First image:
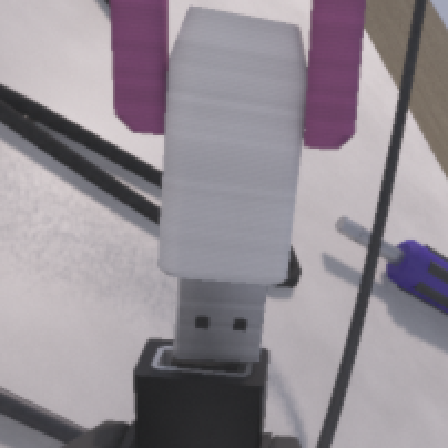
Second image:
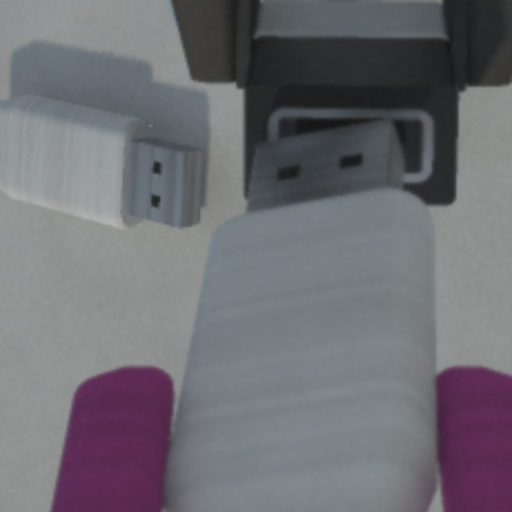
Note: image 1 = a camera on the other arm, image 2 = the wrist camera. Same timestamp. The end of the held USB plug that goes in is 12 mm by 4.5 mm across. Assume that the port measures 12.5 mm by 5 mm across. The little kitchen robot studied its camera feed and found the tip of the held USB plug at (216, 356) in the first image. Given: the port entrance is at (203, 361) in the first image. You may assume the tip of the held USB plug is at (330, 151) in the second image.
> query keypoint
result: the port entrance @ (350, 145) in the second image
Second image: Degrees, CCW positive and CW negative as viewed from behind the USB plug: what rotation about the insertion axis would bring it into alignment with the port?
-15°

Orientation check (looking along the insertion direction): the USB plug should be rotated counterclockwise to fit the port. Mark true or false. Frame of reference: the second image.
False

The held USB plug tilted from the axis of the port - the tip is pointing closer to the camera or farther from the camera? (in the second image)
Closer

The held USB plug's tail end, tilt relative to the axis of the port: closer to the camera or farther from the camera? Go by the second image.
Farther

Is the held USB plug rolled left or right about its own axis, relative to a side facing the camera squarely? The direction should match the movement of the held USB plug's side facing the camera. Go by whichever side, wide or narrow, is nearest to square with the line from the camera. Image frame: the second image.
Left

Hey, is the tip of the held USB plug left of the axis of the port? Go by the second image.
Yes

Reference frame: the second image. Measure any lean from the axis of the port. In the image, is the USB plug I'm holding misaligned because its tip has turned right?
Yes

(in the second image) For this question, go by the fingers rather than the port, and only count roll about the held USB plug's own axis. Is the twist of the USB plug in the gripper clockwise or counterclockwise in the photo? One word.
counterclockwise
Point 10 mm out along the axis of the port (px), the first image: (204, 299)
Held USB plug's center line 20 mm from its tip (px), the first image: (228, 217)
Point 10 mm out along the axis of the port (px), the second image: (350, 193)
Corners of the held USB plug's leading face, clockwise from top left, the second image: (255, 142), (392, 116), (404, 160), (269, 185)
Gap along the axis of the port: 0.9 mm
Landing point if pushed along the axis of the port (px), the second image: (330, 147)
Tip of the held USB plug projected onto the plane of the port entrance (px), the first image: (216, 361)

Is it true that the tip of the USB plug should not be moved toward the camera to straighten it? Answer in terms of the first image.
Yes

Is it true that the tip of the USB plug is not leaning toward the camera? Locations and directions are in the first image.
No

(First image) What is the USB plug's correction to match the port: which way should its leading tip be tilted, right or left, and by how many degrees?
Right, 4 degrees
